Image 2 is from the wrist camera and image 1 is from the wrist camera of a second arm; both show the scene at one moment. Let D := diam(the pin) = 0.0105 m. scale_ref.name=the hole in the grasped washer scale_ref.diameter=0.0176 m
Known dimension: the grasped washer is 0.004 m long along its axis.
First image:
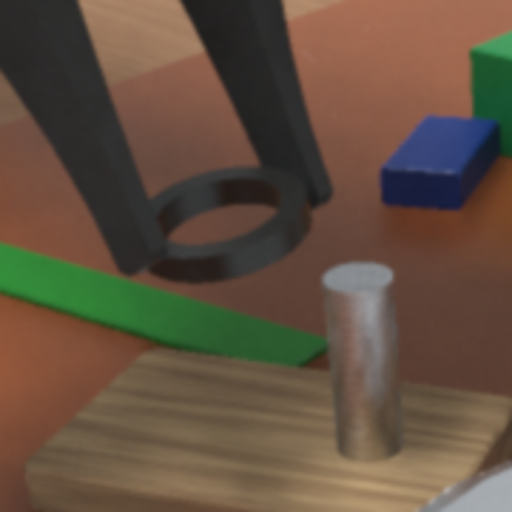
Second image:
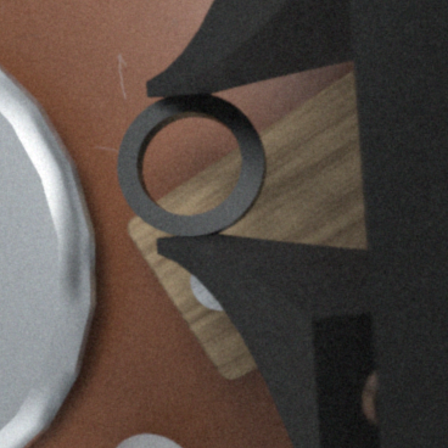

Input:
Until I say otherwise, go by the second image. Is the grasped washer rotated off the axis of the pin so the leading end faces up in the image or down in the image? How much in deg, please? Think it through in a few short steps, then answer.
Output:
Leading end at (192, 166)
10 mm back along its center line: (180, 157)
If it were straight, that would be at (180, 167)
The difference has a component of 10.3 px up in the image
At about 6.22 px/mm, that's 10.3 / 6.22 = 1.7 mm
Its back end leans asin(1.7 / 10) = 10° that way, so its leading end points down in the image
Answer: 10° down
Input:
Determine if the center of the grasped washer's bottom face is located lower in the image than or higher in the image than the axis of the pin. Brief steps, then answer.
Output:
Leading end at (192, 166), pin at (218, 282)
Gap along the axis ≈ 13.8 mm
Pushed straight on, it lands at (206, 165)
Its miss has a component of 116.2 px up in the image
Scale that way ≈ 5.28 px/mm
Offset = 116.2 / 5.28 = 22.0 mm
Answer: Higher
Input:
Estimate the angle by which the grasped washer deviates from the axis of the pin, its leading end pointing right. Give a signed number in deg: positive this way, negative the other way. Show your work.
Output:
Leading end at (192, 166)
10 mm back along its center line: (180, 157)
If it were straight, that would be at (180, 167)
The difference has a component of 1.0 px left
At about 6.24 px/mm, that's 1.0 / 6.24 = 0.2 mm
Its back end leans asin(0.2 / 10) = 1° that way, so its leading end points right
Answer: +1
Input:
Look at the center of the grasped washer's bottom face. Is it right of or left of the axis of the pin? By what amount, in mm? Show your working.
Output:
Leading end at (192, 166), pin at (218, 282)
Gap along the axis ≈ 13.8 mm
Pushed straight on, it lands at (206, 165)
Its miss has a component of 12.7 px left
Scale that way ≈ 5.39 px/mm
Offset = 12.7 / 5.39 = 2.4 mm
Answer: 2.4 mm left
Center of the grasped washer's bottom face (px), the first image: (225, 236)
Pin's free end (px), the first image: (357, 277)
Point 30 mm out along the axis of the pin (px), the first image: (343, 84)
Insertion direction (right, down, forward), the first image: [0.03, 0.87, 0.49]
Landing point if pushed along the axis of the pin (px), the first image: (236, 325)
